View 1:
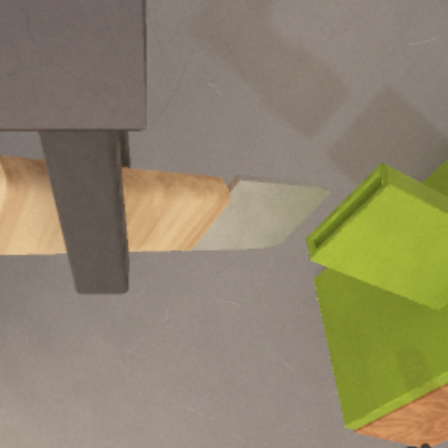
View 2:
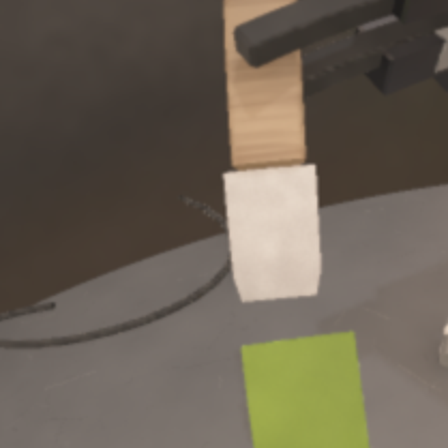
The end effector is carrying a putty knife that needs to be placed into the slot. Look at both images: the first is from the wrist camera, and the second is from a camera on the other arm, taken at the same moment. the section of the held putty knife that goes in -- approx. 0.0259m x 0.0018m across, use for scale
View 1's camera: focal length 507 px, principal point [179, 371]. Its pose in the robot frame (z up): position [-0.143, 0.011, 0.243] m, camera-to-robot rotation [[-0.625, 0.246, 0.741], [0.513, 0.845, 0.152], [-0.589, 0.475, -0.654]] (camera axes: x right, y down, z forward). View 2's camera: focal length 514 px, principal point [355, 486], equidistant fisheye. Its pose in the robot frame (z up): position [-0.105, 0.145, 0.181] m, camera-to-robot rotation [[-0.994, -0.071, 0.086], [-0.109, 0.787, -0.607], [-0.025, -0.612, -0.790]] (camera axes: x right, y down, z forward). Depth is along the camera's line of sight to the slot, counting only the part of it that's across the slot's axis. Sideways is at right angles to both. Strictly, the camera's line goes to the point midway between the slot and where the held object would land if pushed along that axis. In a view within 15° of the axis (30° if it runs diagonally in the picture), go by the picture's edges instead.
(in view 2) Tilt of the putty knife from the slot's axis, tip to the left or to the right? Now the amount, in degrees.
left, 2.0°
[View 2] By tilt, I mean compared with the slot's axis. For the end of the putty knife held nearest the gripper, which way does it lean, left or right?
right
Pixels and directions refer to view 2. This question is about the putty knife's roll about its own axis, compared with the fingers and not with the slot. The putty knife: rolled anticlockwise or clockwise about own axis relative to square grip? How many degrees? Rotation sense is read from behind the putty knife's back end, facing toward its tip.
anticlockwise, 0.6°
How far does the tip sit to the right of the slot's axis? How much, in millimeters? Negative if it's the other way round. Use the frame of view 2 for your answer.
-4.0
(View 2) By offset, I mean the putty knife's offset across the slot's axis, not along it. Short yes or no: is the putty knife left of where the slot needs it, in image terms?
Yes
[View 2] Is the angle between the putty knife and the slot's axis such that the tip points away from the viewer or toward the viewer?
away
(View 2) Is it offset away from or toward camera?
Toward
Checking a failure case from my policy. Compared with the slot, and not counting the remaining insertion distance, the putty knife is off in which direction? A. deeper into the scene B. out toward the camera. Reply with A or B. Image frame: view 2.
B
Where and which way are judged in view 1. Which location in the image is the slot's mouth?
[343, 214]
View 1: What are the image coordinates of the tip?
[303, 218]
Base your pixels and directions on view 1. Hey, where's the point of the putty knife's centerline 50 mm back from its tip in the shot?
[175, 214]
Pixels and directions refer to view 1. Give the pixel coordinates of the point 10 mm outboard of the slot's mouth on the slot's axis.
[318, 202]
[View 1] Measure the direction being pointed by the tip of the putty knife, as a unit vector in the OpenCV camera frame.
[0.76, -0.17, 0.63]
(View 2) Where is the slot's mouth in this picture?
[297, 340]
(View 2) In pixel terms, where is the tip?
[279, 297]
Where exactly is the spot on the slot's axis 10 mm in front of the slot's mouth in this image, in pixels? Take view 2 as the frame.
[293, 309]
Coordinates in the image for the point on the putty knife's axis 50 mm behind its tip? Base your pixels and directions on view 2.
[267, 134]
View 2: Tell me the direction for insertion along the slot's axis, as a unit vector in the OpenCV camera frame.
[0.13, 0.99, 0.11]
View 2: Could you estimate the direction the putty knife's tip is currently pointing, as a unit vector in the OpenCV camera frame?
[0.04, 0.85, 0.53]
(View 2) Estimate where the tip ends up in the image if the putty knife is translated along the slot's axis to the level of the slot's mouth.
[284, 340]
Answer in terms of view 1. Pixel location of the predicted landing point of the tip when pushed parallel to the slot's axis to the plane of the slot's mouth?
[337, 232]
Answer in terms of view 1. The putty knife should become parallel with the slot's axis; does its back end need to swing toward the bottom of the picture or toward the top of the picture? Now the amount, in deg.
up, 11.7°
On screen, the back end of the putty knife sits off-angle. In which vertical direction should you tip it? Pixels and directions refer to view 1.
Up
